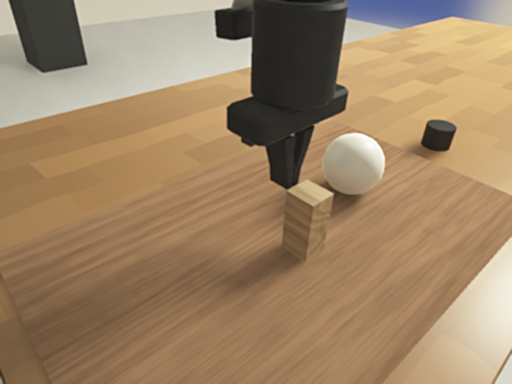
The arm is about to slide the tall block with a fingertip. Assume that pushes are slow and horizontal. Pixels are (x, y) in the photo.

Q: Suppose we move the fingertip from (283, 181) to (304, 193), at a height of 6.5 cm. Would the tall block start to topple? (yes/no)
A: yes
